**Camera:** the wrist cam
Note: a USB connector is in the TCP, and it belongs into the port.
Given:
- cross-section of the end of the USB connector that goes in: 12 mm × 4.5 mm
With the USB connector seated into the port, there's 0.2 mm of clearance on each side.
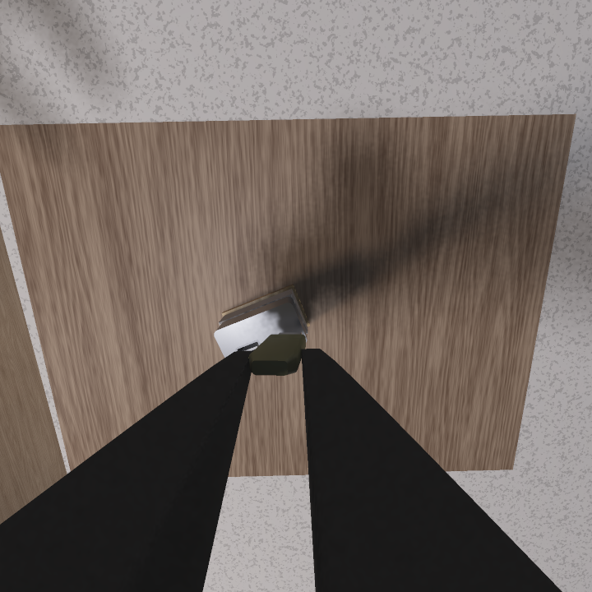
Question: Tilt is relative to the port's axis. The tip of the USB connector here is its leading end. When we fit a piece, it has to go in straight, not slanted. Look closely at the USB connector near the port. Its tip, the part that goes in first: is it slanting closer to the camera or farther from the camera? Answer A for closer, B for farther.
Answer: B

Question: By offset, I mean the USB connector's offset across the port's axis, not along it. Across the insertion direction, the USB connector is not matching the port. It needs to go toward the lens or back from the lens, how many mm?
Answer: Back from the lens, 15.3 mm.

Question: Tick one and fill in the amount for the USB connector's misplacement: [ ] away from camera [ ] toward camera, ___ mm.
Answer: Toward camera, 15.3 mm

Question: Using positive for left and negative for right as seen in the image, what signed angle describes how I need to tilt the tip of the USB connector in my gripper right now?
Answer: 9°

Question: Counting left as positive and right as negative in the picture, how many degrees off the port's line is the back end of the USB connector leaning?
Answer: 9°

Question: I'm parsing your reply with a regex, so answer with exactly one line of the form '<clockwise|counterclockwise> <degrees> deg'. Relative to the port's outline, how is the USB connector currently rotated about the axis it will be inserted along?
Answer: clockwise 20 deg

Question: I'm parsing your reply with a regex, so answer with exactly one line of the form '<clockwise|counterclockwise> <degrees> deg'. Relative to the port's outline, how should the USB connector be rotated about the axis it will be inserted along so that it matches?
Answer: counterclockwise 20 deg

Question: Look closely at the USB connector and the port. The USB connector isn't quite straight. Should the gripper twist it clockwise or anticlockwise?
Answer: anticlockwise

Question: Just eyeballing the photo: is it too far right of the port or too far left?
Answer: It's too far right.

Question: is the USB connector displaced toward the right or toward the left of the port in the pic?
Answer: toward the right
